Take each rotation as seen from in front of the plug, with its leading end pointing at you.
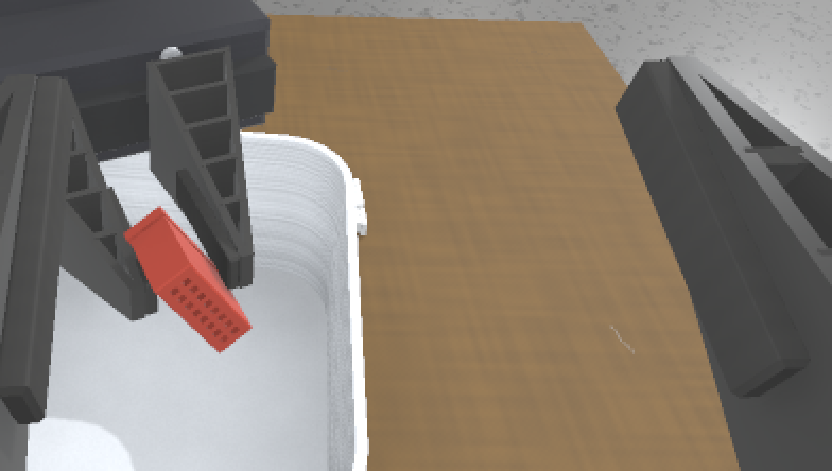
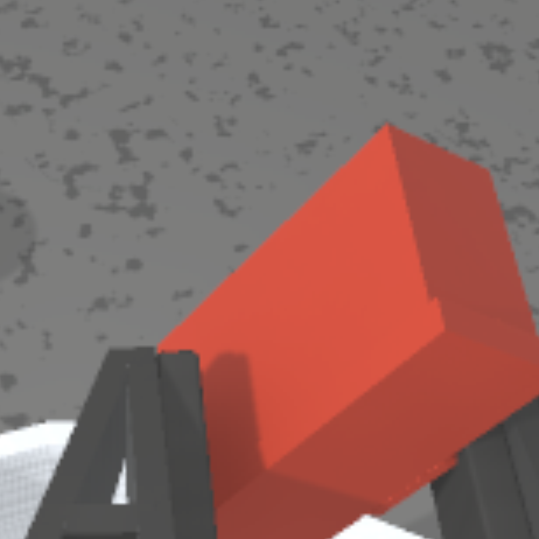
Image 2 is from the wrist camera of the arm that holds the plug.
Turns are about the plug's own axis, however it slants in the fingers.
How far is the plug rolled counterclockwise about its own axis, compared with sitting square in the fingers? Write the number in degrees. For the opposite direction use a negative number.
31.0
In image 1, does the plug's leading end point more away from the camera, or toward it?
Toward
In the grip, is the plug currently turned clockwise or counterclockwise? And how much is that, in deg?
31.0 degrees counterclockwise
